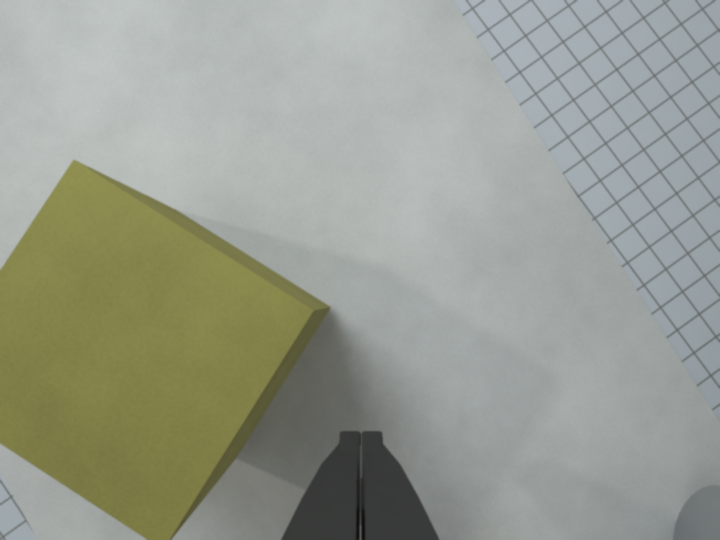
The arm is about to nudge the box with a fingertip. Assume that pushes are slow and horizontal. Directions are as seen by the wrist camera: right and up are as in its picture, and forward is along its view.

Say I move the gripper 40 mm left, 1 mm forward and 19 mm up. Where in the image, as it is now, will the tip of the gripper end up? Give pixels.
[230, 381]

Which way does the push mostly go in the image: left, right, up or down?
left

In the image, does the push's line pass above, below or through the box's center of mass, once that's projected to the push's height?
Through it

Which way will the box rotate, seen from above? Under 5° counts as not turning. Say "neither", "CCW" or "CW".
neither
